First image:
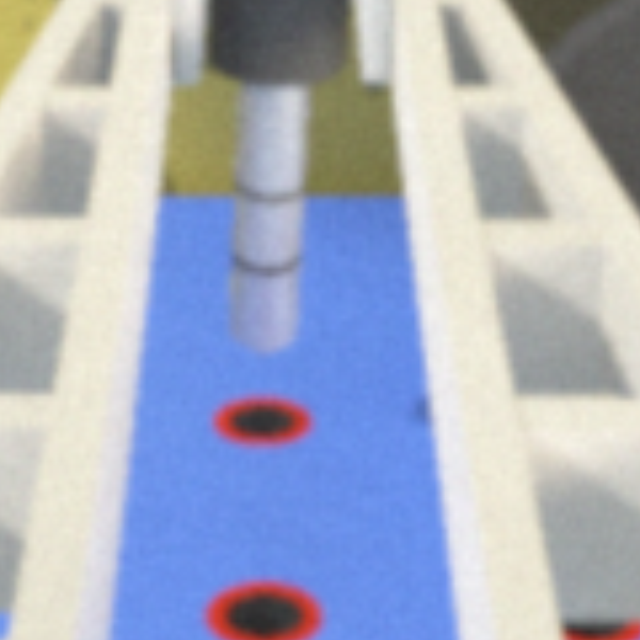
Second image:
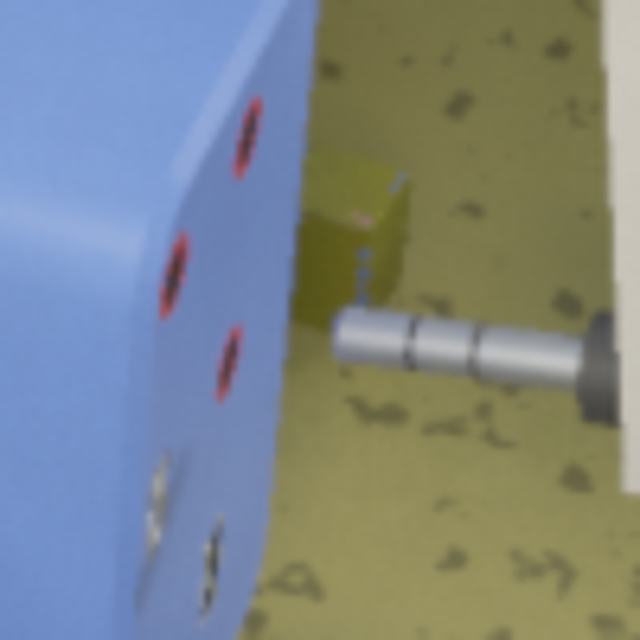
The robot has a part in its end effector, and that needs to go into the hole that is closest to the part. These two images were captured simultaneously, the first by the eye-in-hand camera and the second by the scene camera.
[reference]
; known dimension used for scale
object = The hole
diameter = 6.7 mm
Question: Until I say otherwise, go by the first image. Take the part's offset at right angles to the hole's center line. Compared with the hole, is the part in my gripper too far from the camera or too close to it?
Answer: It's too close to the camera.

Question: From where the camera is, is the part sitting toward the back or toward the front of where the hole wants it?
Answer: front

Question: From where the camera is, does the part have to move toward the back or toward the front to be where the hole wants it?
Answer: back

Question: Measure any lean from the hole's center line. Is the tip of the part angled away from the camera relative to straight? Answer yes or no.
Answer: yes

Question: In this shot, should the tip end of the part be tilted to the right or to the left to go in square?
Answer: It should be tilted to the right.
